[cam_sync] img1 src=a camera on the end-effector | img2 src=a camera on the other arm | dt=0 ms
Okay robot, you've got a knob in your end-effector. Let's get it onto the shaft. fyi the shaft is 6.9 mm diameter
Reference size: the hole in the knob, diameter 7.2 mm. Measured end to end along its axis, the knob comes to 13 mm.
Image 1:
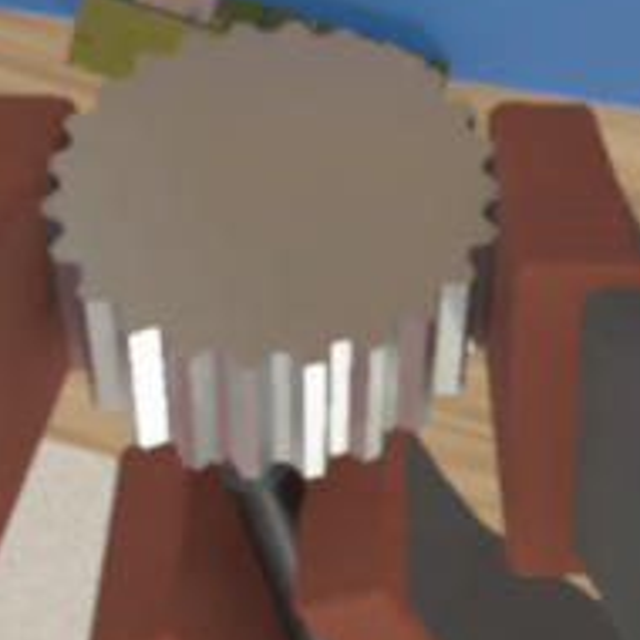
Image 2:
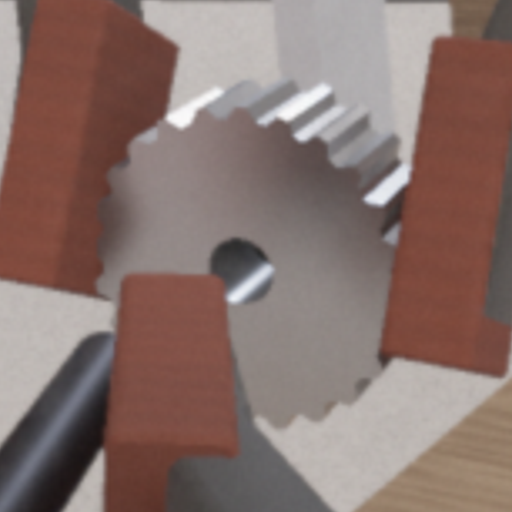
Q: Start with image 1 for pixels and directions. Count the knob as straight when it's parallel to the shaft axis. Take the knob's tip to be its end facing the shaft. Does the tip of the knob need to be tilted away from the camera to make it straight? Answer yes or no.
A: no
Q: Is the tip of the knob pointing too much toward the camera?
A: No
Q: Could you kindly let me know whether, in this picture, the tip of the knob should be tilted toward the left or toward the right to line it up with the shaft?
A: The tip should be tilted toward the right.
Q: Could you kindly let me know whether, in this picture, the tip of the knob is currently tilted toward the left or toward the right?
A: The tip is tilted toward the left.
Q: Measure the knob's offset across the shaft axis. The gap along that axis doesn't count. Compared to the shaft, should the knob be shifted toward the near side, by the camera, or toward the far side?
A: Toward the far side, 3.9 mm.
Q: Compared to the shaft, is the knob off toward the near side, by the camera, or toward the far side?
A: Toward the near side, 3.9 mm.
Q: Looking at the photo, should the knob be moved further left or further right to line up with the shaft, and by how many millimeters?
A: Further left, 6.5 mm
